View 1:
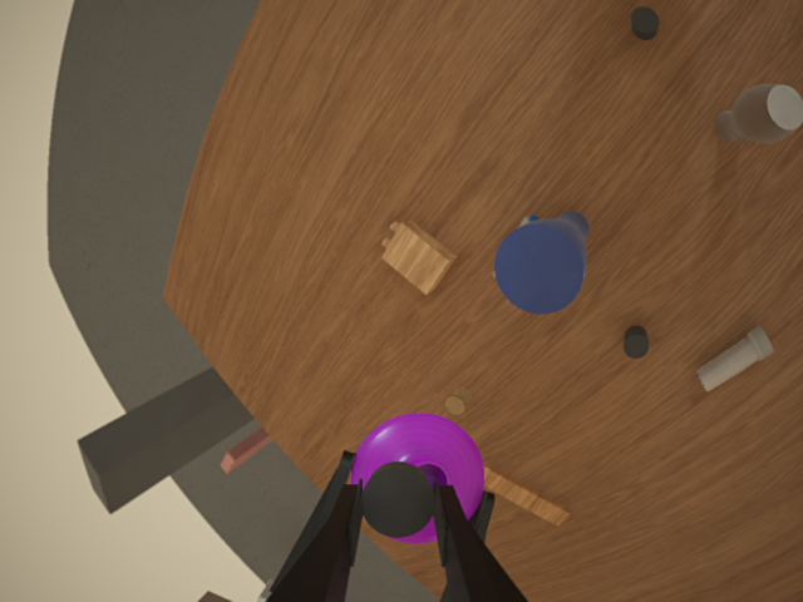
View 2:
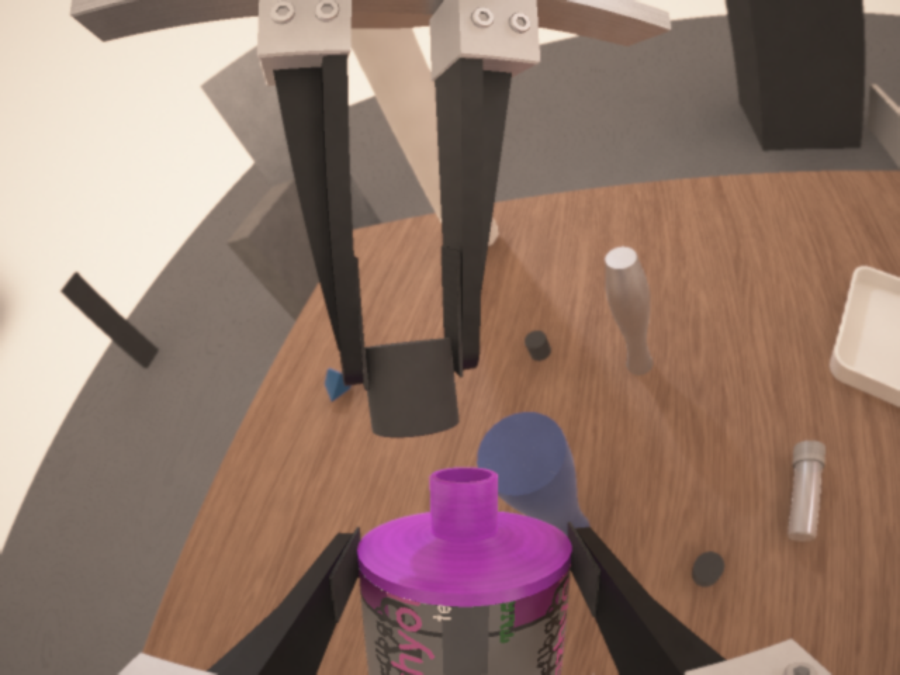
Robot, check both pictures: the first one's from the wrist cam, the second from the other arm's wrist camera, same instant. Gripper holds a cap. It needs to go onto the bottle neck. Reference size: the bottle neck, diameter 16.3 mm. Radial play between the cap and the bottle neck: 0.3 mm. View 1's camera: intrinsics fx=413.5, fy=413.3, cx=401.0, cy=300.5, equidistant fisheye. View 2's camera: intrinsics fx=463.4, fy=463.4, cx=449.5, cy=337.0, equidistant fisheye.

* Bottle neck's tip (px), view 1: (428, 482)
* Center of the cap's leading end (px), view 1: (398, 492)
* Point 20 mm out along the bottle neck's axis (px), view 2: (462, 392)
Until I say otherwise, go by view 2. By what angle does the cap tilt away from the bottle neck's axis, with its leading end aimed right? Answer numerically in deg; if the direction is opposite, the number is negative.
6
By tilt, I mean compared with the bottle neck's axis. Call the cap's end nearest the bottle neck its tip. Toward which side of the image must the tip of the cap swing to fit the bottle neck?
Left
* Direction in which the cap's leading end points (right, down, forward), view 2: [0.11, 0.99, 0.03]
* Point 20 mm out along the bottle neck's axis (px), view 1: (440, 488)
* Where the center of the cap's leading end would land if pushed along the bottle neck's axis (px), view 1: (394, 488)
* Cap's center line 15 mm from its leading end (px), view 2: (408, 361)
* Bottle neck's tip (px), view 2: (463, 474)
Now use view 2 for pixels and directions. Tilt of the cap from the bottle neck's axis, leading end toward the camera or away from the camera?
Away
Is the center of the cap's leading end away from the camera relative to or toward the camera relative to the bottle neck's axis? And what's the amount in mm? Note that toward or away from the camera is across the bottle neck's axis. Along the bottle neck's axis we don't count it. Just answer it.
Toward, 4.6 mm
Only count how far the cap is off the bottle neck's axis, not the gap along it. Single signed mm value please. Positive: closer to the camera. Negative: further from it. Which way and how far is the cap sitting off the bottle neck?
4.6
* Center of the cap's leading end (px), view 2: (415, 426)
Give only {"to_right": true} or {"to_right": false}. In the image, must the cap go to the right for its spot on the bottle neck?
{"to_right": true}
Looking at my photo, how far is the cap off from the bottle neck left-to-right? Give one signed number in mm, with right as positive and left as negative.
-10.9 mm
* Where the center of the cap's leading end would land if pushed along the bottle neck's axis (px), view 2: (417, 480)
